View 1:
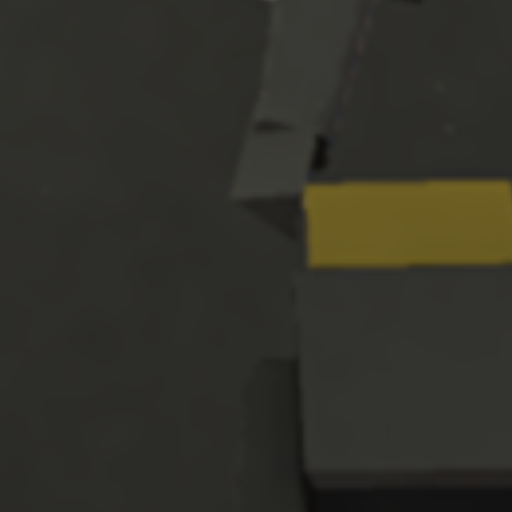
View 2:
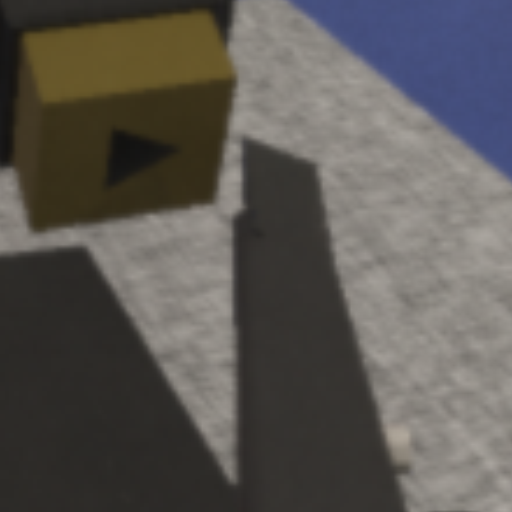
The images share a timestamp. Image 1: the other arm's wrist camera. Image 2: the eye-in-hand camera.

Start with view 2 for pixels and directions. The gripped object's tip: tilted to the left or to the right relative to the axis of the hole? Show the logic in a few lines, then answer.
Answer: Tip at (267, 164)
20 mm back along its center line: (297, 373)
If it were straight, that would be at (359, 374)
The difference has a component of 57.9 px to the left
At about 13.31 px/mm, that's 57.9 / 13.31 = 4.4 mm
Its back end leans asin(4.4 / 20) = 13° that way, so its tip points to the right
=> Right
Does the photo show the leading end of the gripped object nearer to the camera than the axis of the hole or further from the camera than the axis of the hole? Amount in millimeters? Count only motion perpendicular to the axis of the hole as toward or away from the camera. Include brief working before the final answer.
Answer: View 2: tip at (267, 164), hole at (133, 156)
View 1: tip at (275, 211), hole at (405, 244)
Let g be the gap along the axis, d the offset away from view 2's camera, and s the offset to the right in view 2
s ≈ 10.6 mm
In view 2 it looks 4.6 mm out along the axis: 0.79 g + 0.62 d - 0.03 s = 4.6
In view 1 it looks 3.6 mm out along the axis: 0.82 g - 0.51 d + 0.27 s = 3.6
Solving: g = 3.3 mm, d = 3.8 mm
=> Further, 3.8 mm
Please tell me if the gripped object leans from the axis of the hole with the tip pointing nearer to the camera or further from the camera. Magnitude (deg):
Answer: Further, 7 deg
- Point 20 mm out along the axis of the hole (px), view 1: (378, 65)
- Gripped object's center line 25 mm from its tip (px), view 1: (323, 4)
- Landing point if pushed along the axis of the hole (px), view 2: (254, 135)
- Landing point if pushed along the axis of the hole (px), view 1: (277, 244)
